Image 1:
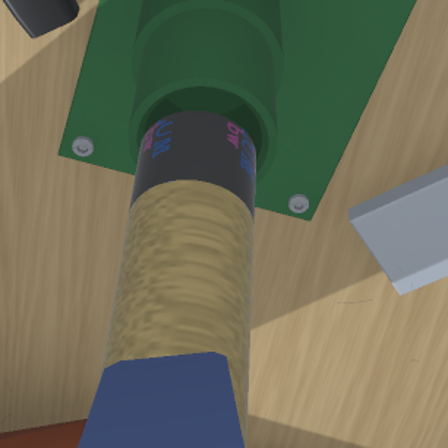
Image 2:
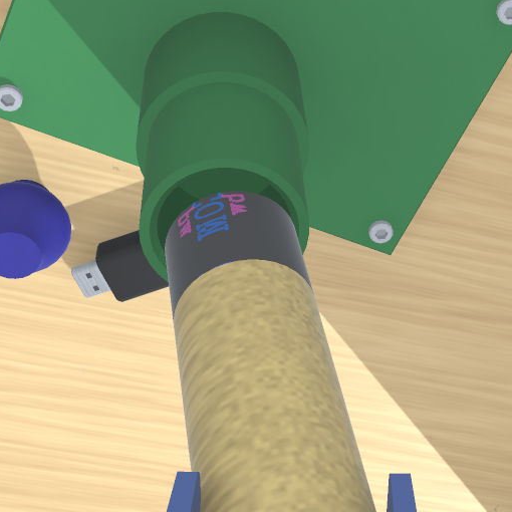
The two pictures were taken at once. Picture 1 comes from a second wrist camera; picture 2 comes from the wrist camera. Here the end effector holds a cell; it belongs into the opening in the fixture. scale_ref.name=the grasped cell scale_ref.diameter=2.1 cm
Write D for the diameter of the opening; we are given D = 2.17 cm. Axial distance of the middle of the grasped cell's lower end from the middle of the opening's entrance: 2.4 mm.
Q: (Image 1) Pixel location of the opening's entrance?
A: (202, 142)
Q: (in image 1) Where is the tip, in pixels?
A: (198, 154)
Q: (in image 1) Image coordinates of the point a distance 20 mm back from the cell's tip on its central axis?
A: (190, 234)
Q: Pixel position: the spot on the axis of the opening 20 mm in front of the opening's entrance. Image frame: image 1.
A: (198, 210)
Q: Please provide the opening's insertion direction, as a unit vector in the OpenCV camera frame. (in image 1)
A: [-0.01, -0.58, 0.81]
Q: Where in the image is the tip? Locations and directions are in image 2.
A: (231, 244)
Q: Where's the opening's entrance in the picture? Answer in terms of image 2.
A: (225, 231)
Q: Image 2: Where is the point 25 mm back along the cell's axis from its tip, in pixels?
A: (252, 347)
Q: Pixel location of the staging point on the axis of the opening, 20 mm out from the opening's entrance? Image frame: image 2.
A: (226, 306)
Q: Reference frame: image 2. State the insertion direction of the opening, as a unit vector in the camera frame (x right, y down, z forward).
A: [-0.13, -0.53, 0.84]
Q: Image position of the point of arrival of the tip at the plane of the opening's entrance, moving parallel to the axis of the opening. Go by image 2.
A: (230, 236)
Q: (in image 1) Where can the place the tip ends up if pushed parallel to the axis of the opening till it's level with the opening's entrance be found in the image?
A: (198, 147)
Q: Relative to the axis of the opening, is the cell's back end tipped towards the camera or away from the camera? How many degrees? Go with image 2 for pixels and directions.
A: 2° away
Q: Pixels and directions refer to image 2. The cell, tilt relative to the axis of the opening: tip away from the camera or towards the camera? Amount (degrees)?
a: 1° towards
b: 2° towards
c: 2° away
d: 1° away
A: b
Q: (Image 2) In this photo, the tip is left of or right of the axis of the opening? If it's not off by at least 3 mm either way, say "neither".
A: neither
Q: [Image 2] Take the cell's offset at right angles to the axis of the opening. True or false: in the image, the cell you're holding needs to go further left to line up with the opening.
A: True
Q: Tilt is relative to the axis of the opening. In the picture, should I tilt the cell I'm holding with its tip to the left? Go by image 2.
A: No
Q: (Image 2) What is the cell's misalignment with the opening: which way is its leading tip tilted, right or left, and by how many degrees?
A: Left, 6 degrees
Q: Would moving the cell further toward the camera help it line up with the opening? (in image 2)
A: Yes
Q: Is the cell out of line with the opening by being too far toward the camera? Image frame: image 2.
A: No
